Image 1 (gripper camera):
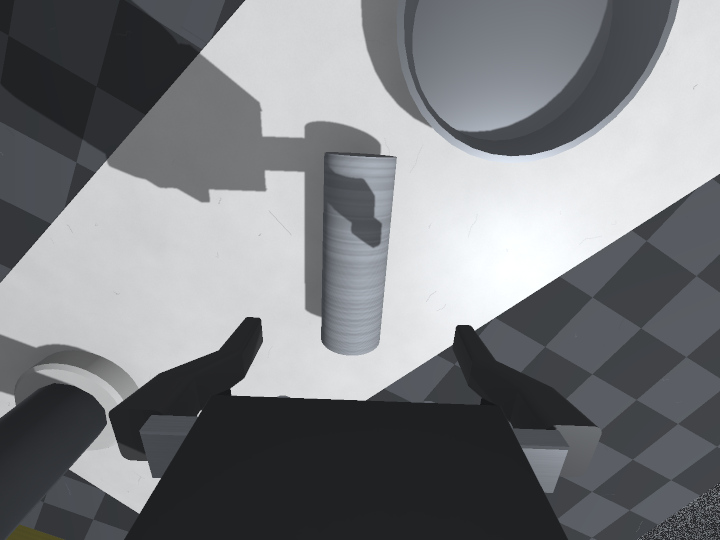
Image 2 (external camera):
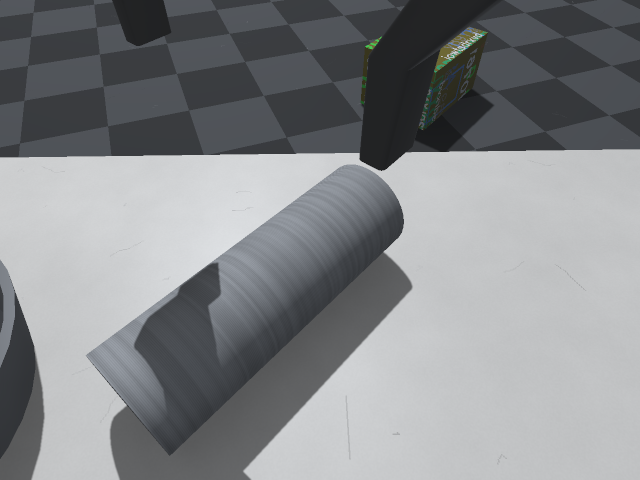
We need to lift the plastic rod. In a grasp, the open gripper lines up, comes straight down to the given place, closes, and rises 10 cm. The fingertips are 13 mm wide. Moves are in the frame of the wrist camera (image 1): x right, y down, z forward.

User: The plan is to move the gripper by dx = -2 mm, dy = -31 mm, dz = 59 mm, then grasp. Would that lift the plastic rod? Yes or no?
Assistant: No
